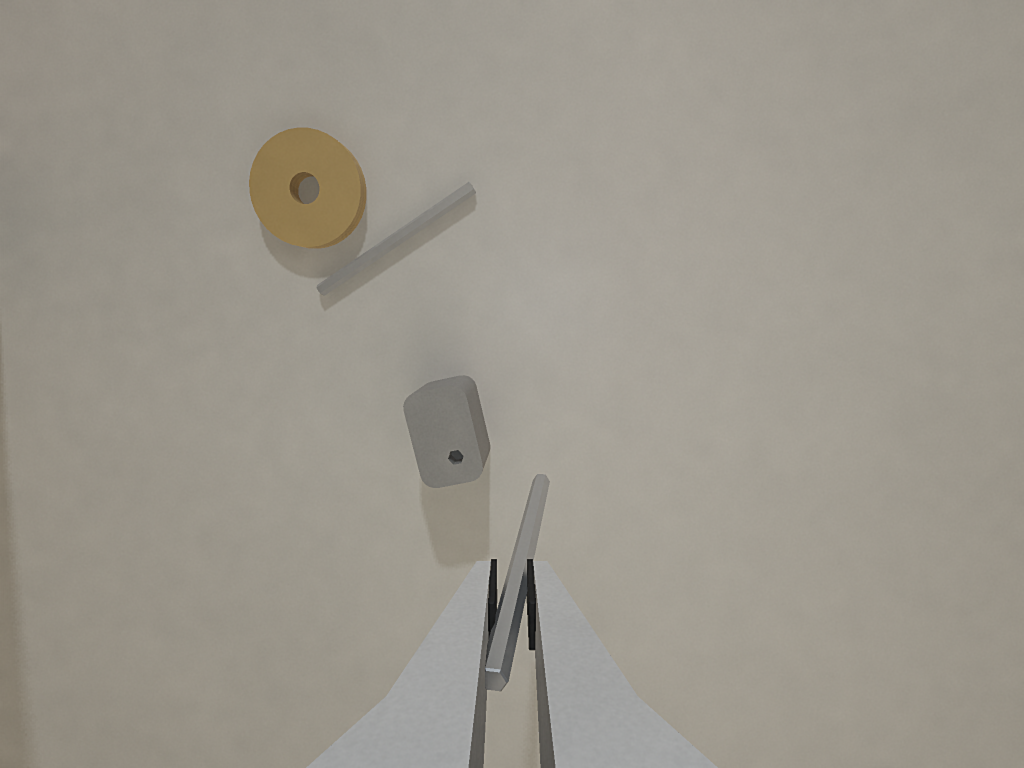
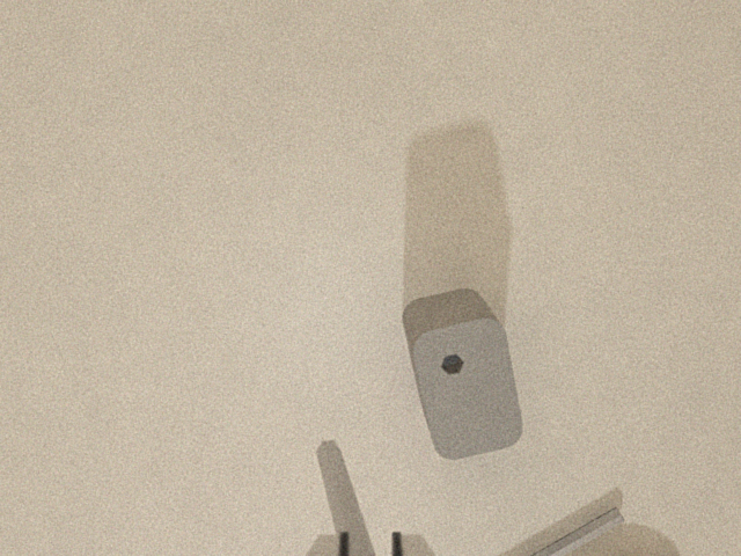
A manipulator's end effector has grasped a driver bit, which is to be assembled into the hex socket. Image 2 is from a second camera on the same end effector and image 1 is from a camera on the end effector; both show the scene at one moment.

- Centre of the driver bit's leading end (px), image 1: (541, 480)
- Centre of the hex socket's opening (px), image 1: (455, 457)
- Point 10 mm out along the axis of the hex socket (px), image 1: (450, 466)
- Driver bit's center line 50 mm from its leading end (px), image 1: (513, 594)
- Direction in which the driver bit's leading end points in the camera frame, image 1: [0.16, -0.27, 0.95]
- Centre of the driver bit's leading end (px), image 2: (328, 450)
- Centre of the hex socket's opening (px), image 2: (452, 364)
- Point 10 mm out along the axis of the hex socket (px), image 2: (459, 380)
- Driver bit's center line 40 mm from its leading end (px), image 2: (357, 550)
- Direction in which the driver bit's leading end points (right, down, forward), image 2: [-0.16, -0.15, 0.98]
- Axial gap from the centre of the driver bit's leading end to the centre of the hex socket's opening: 33.5 mm
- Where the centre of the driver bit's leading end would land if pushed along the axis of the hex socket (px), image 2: (326, 383)
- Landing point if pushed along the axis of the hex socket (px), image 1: (542, 447)
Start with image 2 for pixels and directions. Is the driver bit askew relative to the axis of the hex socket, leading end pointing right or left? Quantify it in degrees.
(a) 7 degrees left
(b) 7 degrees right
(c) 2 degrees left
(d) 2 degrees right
a
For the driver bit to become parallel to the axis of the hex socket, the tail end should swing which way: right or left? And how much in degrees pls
Left, 7 degrees
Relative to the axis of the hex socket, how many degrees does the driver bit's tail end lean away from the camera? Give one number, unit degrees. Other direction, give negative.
-5
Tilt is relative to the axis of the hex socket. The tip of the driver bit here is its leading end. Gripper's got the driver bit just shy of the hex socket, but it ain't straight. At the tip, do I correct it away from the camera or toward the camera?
Toward
